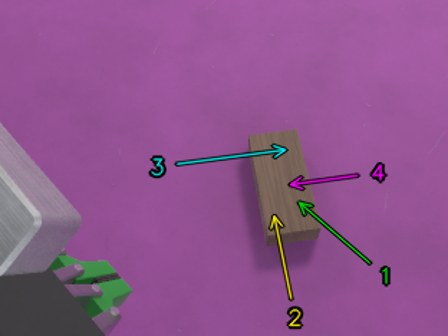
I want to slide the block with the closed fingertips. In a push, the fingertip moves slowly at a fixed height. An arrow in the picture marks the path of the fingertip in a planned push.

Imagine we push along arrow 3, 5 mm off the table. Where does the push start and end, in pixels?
From (177, 164) to (285, 149)

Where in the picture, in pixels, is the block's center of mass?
(282, 185)

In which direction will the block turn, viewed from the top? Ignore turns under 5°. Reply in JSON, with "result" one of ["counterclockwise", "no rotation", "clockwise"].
{"result": "clockwise"}
